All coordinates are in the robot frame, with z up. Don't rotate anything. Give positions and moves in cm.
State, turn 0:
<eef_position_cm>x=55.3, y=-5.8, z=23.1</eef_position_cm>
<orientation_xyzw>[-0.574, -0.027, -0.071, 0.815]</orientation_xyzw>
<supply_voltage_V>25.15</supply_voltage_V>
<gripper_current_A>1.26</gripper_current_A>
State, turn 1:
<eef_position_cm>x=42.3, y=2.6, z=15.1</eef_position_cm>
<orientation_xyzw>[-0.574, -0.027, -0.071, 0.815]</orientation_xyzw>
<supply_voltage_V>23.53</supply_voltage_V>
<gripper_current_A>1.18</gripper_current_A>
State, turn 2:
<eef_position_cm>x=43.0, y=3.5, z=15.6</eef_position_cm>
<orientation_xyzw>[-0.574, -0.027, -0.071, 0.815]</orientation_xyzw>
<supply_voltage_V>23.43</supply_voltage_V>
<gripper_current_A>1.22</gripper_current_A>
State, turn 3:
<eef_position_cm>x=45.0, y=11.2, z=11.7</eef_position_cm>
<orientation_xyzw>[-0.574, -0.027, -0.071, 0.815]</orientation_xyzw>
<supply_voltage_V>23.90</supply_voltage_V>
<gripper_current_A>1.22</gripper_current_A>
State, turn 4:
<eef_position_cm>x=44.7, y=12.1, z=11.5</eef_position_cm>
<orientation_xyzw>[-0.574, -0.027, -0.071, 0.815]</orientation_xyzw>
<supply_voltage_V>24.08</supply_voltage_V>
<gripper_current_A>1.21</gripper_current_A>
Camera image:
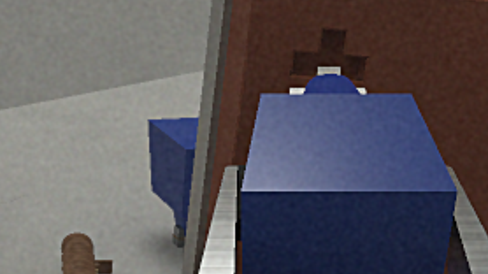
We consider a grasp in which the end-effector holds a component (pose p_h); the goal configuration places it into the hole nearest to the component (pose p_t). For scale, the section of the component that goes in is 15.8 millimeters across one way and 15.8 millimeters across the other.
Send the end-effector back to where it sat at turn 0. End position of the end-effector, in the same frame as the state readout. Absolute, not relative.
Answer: x=55.3, y=-5.8, z=23.1
